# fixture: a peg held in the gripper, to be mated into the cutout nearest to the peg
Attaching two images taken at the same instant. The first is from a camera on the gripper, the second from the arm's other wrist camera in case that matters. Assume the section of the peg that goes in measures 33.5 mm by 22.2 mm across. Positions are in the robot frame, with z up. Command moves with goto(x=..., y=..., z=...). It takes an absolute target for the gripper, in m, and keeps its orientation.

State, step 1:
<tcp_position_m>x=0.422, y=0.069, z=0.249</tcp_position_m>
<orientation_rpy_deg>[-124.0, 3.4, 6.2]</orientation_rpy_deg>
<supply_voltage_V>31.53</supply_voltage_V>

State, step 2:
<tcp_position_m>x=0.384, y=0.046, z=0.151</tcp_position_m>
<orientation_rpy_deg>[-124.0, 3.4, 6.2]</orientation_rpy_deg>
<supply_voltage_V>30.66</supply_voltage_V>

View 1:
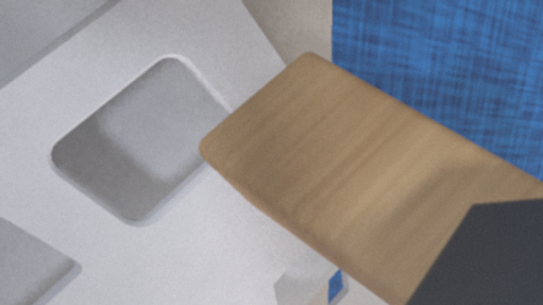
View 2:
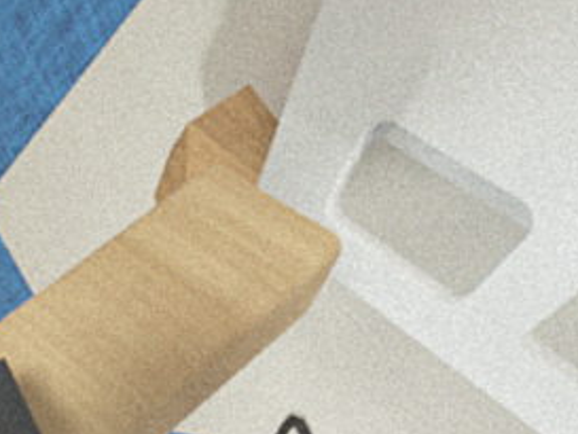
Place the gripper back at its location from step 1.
goto(x=0.422, y=0.069, z=0.249)
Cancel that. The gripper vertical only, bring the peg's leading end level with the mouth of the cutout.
goto(x=0.384, y=0.046, z=0.123)
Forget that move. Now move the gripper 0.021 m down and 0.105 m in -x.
goto(x=0.279, y=0.046, z=0.130)
